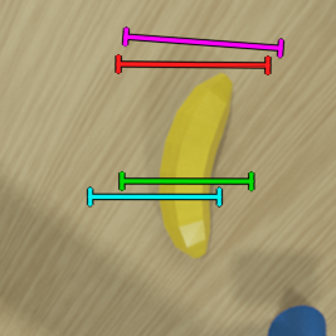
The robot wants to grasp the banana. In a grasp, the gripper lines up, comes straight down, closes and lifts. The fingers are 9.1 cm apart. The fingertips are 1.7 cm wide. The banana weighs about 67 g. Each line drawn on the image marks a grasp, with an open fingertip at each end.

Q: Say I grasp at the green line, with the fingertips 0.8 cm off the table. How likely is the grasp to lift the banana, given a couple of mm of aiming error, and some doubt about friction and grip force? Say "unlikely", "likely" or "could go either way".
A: likely
